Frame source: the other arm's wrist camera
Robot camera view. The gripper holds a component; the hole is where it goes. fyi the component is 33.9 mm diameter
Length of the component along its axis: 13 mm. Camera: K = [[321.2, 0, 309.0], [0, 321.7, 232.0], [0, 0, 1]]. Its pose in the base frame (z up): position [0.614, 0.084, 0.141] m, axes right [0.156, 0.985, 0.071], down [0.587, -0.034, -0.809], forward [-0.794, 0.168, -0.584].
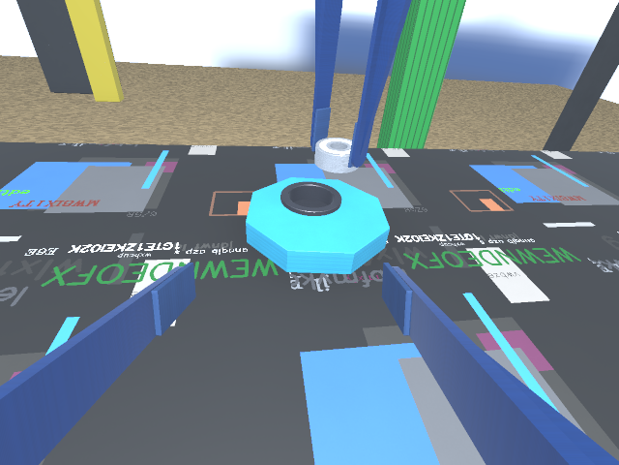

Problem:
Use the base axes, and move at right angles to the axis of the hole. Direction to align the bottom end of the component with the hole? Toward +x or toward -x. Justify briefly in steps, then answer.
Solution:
Move to the right ≈ -16.5 mm, along [0.24, 0.97, 0.00]
Move away from the viewer ≈ -15.7 mm, along [-0.97, 0.24, 0.00]
x: -16.5 × 0.24 + -15.7 × -0.97 = 11.3 mm
So: +x

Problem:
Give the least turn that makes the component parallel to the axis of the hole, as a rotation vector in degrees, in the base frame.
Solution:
[-2, -2, 0]

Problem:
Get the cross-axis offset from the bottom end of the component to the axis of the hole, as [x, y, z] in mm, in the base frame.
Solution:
[11.2, -19.8, 0.0]

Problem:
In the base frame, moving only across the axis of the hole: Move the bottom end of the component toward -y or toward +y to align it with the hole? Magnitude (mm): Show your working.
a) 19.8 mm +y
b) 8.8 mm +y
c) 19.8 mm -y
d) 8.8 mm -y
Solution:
Move to the right ≈ -16.5 mm, along [0.24, 0.97, 0.00]
Move away from the viewer ≈ -15.7 mm, along [-0.97, 0.24, 0.00]
y: -16.5 × 0.97 + -15.7 × 0.24 = -19.8 mm
So: c

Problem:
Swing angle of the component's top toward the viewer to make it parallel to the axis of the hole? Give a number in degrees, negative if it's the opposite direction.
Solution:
-2

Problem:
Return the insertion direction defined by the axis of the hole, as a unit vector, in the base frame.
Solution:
[0.00, 0.00, -1.00]

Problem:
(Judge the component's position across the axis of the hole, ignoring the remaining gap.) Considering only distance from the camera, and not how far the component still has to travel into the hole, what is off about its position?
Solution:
It is too far from the camera

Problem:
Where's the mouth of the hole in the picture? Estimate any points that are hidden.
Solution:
(311, 195)

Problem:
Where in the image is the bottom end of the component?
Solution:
(336, 162)

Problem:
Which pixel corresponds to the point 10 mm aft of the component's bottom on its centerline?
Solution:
(338, 150)

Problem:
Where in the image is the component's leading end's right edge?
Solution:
(359, 164)

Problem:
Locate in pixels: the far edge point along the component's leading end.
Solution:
(337, 153)

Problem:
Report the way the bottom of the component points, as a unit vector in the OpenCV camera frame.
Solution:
[-0.05, 0.79, 0.61]

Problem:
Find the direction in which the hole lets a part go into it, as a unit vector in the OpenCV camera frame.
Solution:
[-0.07, 0.81, 0.58]

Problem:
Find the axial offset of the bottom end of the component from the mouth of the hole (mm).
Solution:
21.5

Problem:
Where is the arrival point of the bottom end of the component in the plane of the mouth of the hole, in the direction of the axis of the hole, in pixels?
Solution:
(333, 188)

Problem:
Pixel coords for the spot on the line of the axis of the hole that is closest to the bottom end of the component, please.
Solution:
(313, 169)

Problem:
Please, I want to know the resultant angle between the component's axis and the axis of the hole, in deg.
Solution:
2
